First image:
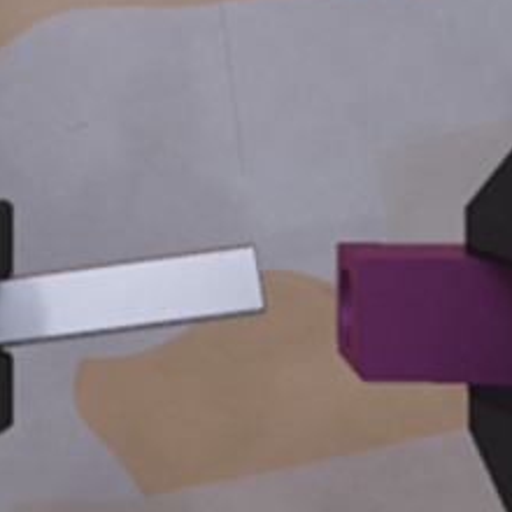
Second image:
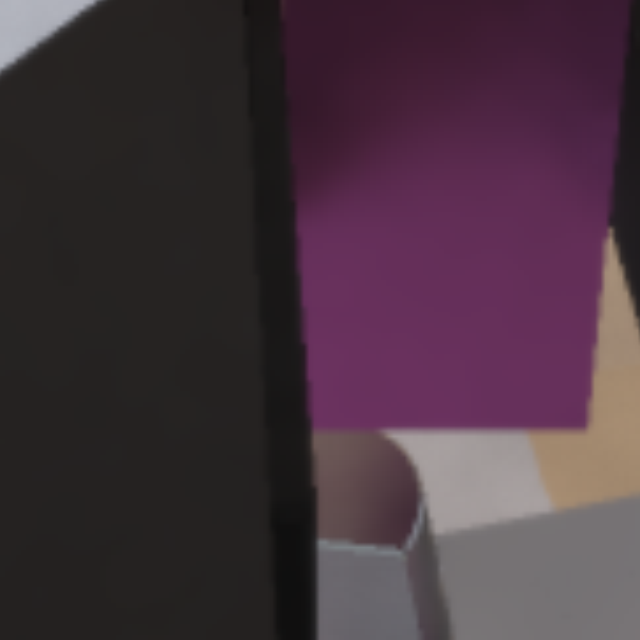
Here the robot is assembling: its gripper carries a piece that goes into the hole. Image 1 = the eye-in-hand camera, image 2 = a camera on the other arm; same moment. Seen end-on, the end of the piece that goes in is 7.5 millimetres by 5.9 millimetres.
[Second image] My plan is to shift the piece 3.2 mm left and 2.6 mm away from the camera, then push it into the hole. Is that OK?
Not yet. That move goes the wrong way. Tilt the piece's tail end 8.5° left and 5.1° toward the camera, pivoting on its tip. Twist it 12.3° clockwise, as seen from its tail end. Move the piece 3.2 mm right and 2.6 mm away from the camera. Then slide it straight in.
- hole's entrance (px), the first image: (346, 308)
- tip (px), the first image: (259, 278)
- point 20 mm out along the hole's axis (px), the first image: (161, 305)
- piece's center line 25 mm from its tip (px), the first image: (30, 308)
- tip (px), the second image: (340, 499)
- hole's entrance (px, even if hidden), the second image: (418, 308)
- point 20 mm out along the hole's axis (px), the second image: (406, 595)
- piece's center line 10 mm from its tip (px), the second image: (369, 620)
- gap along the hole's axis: 9.6 mm
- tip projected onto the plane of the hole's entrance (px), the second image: (344, 353)
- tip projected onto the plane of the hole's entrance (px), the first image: (350, 279)
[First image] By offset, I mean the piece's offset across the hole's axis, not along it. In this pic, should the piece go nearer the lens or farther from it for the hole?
Farther
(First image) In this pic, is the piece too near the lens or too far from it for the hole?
Too near
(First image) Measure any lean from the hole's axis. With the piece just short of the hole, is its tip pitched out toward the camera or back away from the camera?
Out toward the camera
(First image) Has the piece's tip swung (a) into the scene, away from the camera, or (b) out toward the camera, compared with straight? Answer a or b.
b
